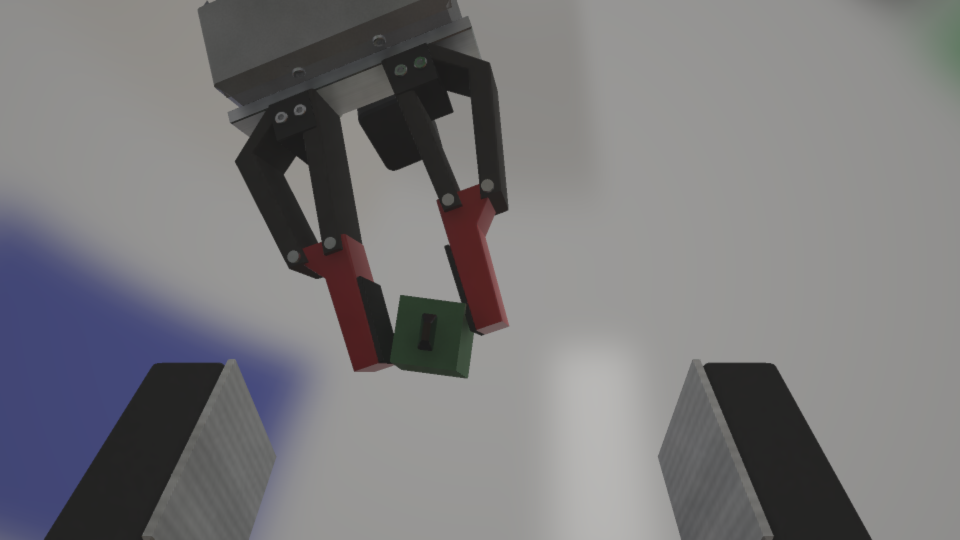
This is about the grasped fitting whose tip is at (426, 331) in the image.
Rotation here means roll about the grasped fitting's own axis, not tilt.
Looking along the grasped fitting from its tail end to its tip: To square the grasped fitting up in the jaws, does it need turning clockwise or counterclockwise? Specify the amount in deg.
Clockwise, 25.7°
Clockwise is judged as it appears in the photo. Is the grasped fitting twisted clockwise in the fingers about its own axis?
Yes
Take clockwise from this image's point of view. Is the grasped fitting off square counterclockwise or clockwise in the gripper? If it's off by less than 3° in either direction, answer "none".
Clockwise
